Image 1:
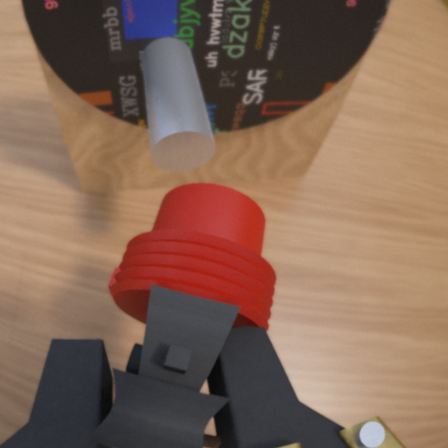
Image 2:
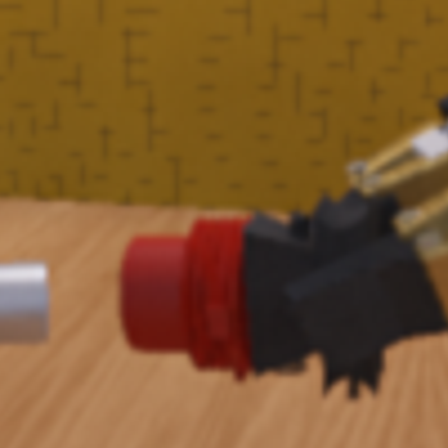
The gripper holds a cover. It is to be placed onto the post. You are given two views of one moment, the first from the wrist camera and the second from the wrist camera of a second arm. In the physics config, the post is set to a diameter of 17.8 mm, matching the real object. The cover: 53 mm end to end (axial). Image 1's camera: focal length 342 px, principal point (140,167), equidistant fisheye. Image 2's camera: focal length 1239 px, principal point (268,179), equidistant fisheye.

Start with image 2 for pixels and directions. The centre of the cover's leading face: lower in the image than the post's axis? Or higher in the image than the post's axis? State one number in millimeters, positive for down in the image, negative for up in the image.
-1

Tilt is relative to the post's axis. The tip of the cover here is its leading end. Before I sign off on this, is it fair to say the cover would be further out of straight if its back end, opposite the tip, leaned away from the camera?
No

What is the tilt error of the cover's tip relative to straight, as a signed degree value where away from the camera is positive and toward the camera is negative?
+21°

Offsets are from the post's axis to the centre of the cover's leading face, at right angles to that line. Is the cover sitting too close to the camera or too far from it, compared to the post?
Too far
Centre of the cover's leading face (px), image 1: (212,216)
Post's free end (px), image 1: (183,152)
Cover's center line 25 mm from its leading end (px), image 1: (188,313)
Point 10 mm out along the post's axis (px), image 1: (188,183)
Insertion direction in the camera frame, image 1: [-0.06, -0.81, 0.58]
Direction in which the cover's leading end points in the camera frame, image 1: [0.31, -0.73, 0.61]
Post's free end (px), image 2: (47,302)
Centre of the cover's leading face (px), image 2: (137,294)
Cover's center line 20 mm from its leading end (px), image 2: (224,294)
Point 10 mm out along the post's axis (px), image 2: (93,301)
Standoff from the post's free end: 20 mm
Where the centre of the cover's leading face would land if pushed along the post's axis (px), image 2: (48,297)
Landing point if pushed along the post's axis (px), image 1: (200,152)

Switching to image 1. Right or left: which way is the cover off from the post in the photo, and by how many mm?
Right, 5 mm

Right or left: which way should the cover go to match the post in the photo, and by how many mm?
Left, 5 mm
